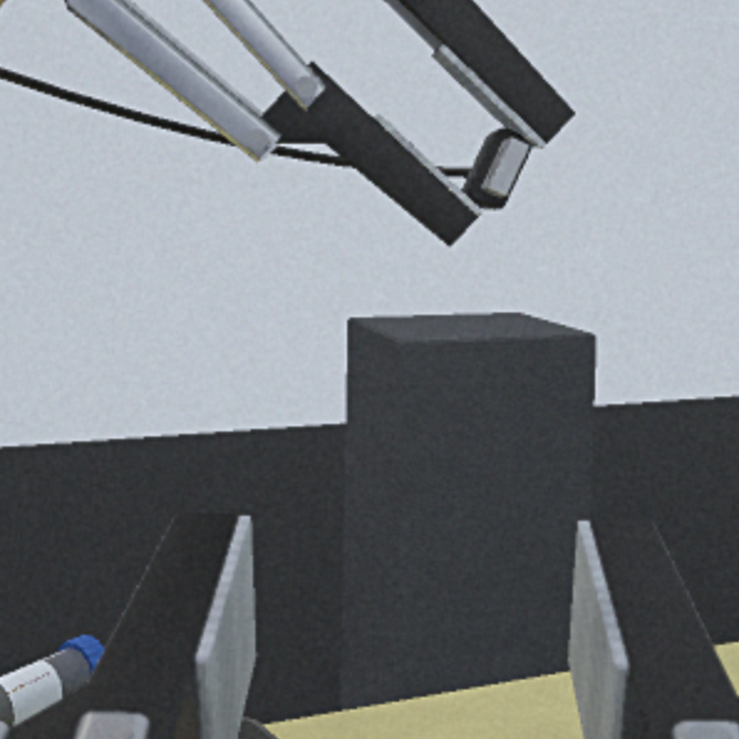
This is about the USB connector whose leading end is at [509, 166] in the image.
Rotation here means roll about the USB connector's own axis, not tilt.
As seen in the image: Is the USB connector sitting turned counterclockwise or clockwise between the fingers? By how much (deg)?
Counterclockwise, 17.8 degrees

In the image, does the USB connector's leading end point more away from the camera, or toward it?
Toward
